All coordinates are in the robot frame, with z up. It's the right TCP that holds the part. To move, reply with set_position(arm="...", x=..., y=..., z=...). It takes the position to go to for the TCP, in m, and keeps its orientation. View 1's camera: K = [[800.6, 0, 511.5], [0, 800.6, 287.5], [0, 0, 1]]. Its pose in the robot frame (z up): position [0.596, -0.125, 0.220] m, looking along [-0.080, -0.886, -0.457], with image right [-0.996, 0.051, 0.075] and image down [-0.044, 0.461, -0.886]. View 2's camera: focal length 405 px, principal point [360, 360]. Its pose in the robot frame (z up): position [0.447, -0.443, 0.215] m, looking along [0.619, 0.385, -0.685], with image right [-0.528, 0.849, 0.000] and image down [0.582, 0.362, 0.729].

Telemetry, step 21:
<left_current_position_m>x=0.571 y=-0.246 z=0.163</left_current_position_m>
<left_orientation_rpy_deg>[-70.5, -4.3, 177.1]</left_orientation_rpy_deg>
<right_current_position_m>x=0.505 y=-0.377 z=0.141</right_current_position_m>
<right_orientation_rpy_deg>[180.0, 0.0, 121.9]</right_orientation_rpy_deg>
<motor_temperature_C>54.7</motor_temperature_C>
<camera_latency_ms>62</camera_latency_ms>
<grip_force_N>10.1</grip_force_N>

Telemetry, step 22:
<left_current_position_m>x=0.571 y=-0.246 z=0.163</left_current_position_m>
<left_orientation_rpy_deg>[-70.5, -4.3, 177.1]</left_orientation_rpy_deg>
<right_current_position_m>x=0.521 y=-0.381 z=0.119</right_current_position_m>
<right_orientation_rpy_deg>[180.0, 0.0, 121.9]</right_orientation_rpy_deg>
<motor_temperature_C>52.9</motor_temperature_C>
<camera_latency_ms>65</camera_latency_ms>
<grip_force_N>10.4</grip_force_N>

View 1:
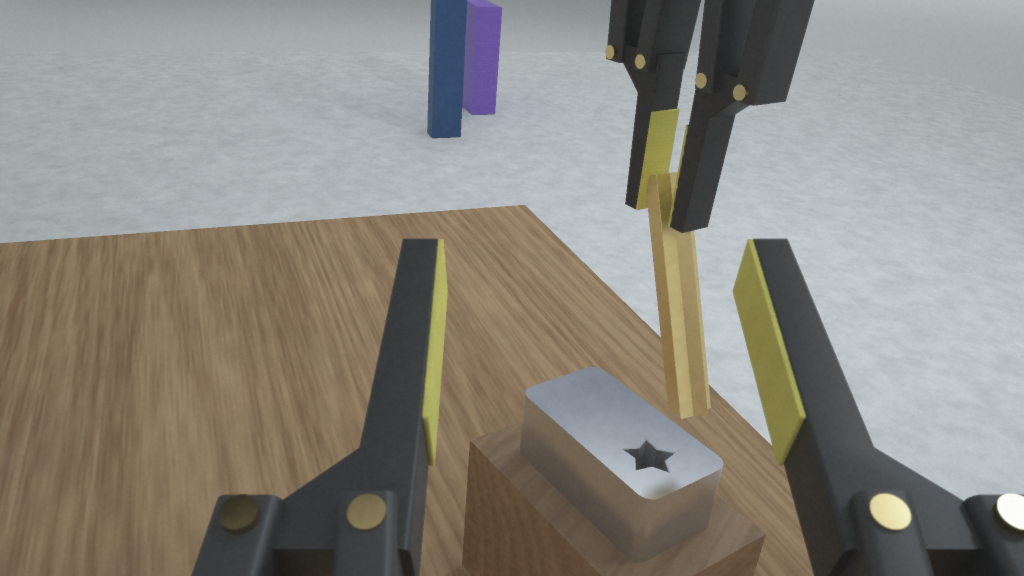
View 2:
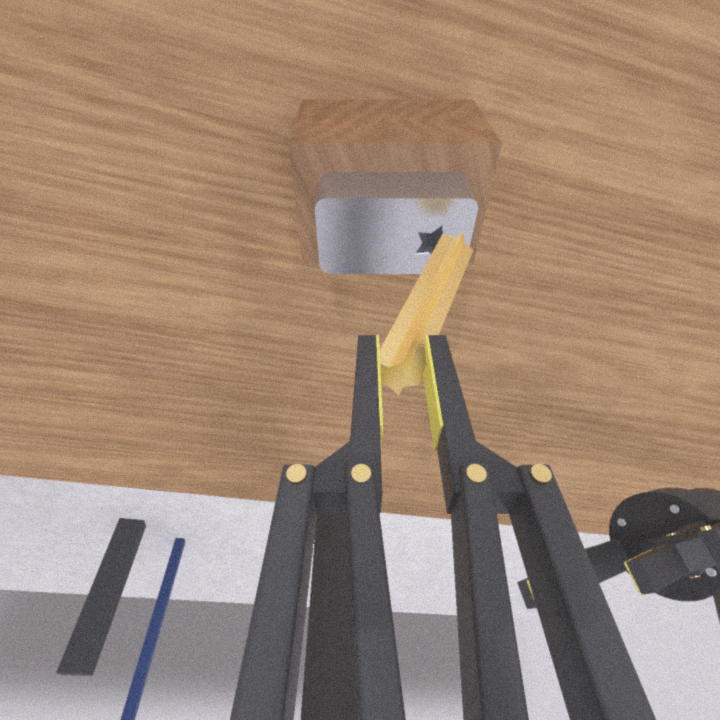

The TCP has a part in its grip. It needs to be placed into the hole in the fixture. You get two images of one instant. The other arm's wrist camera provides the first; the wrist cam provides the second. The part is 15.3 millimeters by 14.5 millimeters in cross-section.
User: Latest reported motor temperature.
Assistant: 52.9 C

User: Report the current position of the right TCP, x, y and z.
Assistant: x=0.521 y=-0.381 z=0.119

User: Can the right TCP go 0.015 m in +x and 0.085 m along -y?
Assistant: set_position(arm="right", x=0.536, y=-0.466, z=0.119)

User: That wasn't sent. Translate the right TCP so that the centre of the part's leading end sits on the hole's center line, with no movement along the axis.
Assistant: set_position(arm="right", x=0.533, y=-0.381, z=0.119)
